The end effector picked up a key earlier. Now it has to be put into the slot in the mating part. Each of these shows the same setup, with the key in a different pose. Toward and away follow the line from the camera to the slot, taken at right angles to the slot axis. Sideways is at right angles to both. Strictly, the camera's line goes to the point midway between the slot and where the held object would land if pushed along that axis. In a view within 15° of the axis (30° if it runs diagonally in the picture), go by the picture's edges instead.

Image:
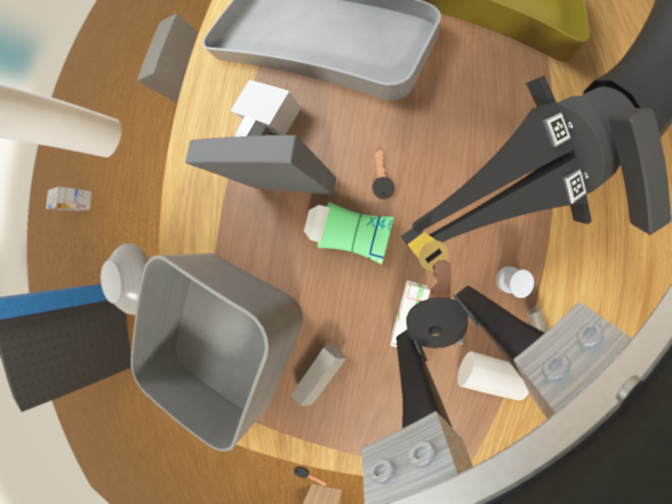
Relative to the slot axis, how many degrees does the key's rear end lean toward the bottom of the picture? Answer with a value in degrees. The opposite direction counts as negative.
15
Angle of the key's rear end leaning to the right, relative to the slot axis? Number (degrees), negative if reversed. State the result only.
-19
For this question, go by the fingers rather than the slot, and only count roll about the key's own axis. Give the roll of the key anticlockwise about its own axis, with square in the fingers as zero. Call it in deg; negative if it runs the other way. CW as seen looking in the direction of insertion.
-26
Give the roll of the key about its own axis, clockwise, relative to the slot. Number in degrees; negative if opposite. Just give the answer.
26
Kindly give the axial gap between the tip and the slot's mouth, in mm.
12.5 mm

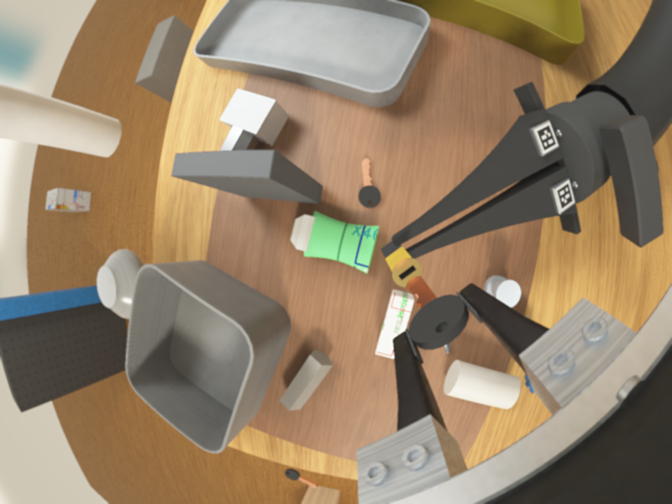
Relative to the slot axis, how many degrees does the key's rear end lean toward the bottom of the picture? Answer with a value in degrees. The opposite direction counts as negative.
0
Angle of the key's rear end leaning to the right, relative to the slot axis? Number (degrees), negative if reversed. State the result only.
0
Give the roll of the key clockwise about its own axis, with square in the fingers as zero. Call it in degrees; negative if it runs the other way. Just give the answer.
0
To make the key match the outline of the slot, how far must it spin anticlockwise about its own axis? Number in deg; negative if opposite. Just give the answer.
0
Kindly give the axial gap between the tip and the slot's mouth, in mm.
9.5 mm

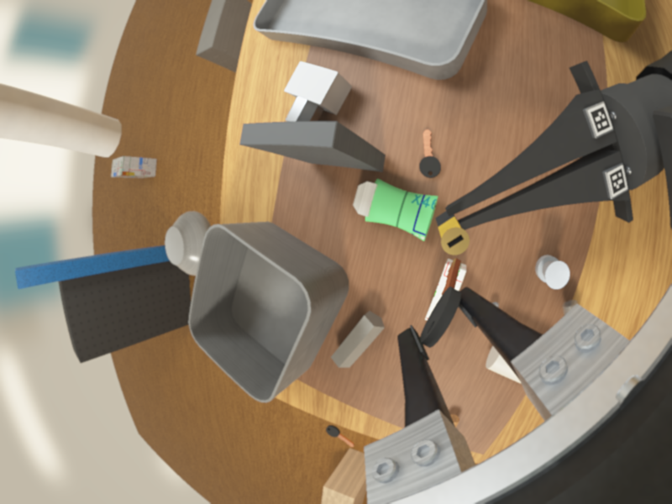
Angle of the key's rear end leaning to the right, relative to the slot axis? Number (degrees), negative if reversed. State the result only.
-16
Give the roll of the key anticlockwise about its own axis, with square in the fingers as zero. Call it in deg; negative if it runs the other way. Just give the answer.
30
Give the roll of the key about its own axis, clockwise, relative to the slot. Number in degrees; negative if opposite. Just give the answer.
-32
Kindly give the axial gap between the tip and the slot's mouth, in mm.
21.4 mm

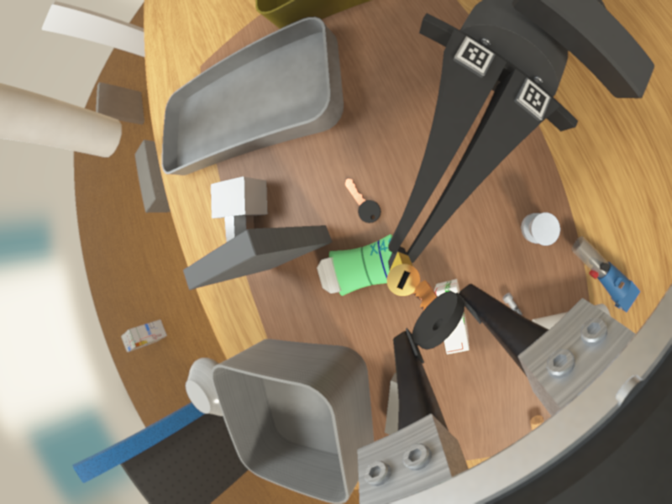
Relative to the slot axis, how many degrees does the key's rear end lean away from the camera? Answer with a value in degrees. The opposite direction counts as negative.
-2
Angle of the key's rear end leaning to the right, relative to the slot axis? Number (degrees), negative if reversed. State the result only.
2
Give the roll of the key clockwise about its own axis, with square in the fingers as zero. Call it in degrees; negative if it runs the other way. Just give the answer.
-14
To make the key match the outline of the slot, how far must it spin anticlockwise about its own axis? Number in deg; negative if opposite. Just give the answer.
17
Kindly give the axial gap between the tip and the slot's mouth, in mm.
0.2 mm
